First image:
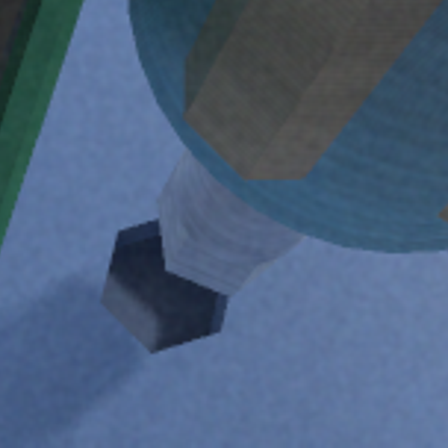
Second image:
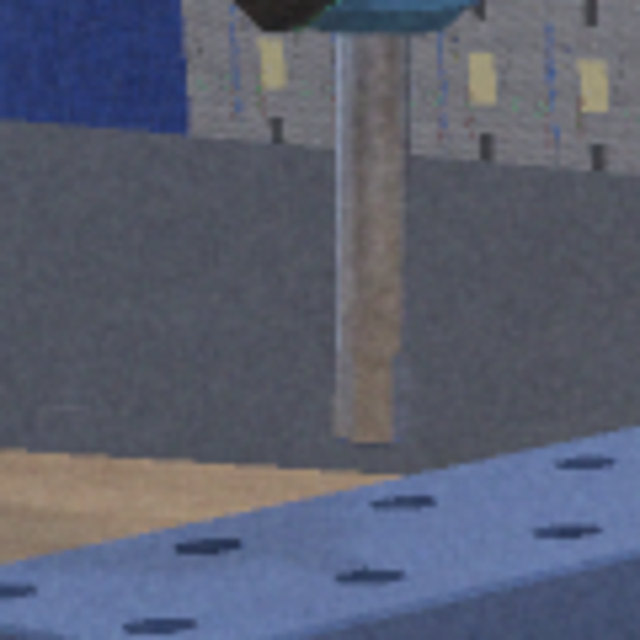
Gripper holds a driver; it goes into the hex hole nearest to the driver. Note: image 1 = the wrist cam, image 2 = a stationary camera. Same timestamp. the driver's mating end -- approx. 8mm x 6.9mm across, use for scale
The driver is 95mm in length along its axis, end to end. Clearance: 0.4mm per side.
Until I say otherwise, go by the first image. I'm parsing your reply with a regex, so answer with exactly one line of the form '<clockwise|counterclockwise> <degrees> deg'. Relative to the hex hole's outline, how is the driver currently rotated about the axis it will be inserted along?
counterclockwise 21 deg

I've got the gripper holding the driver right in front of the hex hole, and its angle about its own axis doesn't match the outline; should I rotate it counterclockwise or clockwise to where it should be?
Rotate it 21° clockwise.

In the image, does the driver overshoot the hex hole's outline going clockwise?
No.

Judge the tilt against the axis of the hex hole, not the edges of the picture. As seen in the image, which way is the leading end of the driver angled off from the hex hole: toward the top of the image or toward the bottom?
bottom

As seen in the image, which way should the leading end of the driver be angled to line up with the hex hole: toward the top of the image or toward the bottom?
top

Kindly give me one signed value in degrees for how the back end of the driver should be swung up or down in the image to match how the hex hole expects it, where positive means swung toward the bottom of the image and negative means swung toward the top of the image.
+4°

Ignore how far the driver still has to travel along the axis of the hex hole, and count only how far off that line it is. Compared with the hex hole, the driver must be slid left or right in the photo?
Left

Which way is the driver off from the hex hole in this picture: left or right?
right

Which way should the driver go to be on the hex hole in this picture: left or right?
left

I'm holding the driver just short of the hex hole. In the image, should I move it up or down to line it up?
down

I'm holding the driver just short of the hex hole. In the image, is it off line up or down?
up

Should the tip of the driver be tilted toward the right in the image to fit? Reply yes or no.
yes

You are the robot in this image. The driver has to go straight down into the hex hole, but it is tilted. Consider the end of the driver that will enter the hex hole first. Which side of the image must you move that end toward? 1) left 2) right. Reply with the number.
2

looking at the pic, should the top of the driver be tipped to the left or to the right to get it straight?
left
